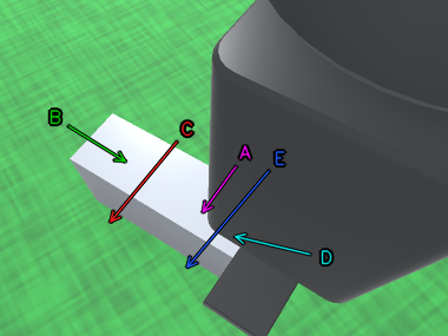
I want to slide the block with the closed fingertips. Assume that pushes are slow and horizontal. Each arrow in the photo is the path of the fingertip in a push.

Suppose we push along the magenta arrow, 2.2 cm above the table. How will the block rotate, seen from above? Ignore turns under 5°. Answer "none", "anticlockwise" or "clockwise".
clockwise
